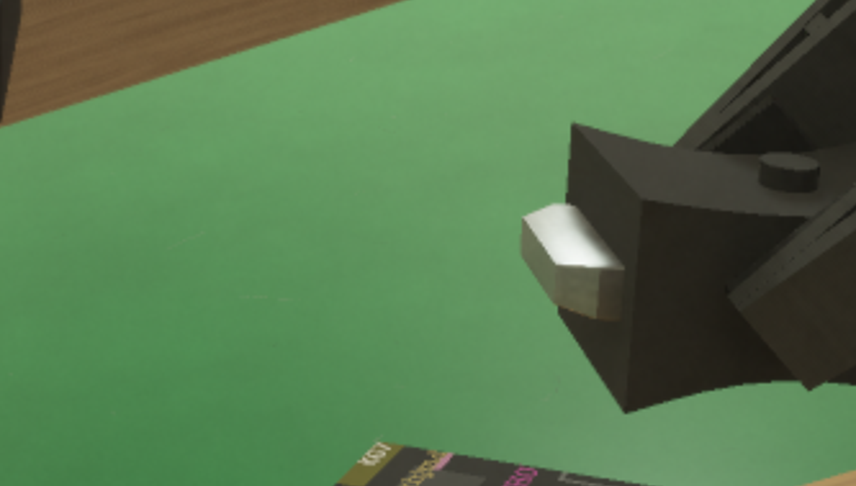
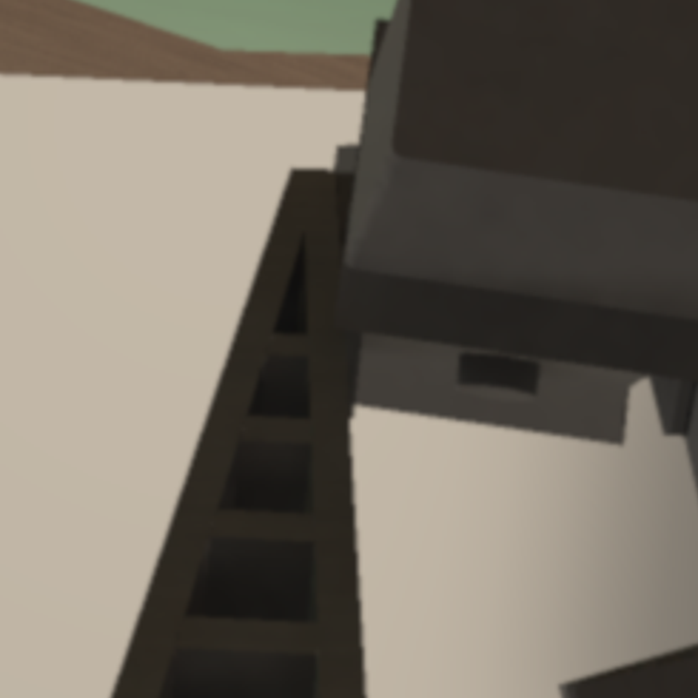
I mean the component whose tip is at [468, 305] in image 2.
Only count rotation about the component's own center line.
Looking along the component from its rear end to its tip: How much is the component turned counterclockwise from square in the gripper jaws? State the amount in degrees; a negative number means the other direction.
-5
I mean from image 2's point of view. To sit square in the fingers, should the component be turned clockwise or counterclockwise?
Counterclockwise
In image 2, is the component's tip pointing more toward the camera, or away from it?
Away
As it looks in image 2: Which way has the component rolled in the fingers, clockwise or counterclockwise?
Clockwise
